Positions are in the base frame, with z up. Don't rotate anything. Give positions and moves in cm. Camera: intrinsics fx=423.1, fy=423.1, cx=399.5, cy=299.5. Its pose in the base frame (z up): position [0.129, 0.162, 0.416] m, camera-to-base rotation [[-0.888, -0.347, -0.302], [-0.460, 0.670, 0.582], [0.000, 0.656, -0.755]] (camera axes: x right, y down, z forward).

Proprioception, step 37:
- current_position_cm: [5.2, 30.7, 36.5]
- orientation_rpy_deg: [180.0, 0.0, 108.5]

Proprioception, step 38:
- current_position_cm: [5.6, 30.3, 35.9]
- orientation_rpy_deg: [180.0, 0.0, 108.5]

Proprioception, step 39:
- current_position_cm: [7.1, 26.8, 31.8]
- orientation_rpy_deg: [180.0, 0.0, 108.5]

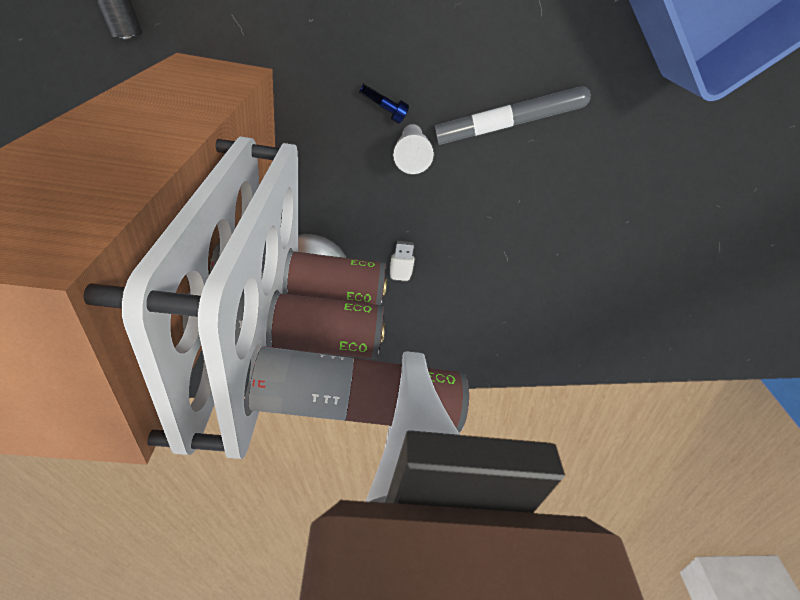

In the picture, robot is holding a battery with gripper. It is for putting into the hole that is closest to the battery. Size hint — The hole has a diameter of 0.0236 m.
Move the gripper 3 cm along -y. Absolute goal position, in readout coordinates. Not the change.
[7.1, 23.8, 31.8]
